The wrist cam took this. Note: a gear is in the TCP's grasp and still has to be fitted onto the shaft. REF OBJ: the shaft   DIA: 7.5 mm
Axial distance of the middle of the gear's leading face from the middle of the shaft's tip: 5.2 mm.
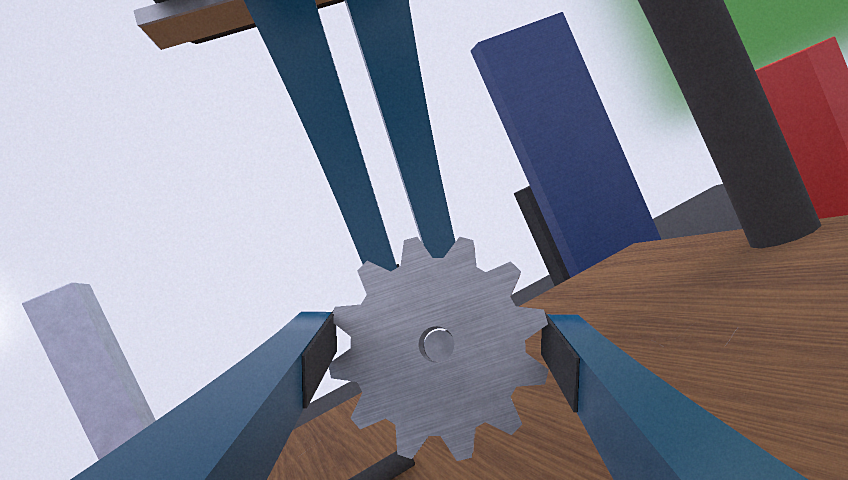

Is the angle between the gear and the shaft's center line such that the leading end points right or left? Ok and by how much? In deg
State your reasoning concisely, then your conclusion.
Leading end at (440, 345)
10 mm back along its center line: (436, 344)
If it were straight, that would be at (440, 344)
The difference has a component of 4.8 px left
At about 4.65 px/mm, that's 4.8 / 4.65 = 1.0 mm
Its tail end leans asin(1.0 / 10) = 6° that way, so its leading end points right
Answer: Right, 6 degrees

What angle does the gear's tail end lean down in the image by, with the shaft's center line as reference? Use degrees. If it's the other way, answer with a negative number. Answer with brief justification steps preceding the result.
Leading end at (440, 345)
10 mm back along its center line: (436, 344)
If it were straight, that would be at (440, 344)
The difference has a component of 0.2 px up in the image
At about 4.71 px/mm, that's 0.2 / 4.71 = 0.0 mm
Its tail end leans asin(0.0 / 10) = 0° that way
Answer: 0

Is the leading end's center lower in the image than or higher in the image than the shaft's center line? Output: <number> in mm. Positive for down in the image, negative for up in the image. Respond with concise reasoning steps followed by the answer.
Leading end at (440, 345), shaft at (439, 345)
Gap along the axis ≈ 5.2 mm
Pushed straight on, it lands at (439, 345)
Its miss has a component of 0.0 px up in the image
Scale that way ≈ 4.23 px/mm
Offset = 0.0 / 4.23 = 0.0 mm
Answer: 0.0

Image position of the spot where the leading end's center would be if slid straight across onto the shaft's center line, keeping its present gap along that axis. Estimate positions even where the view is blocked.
(440, 345)
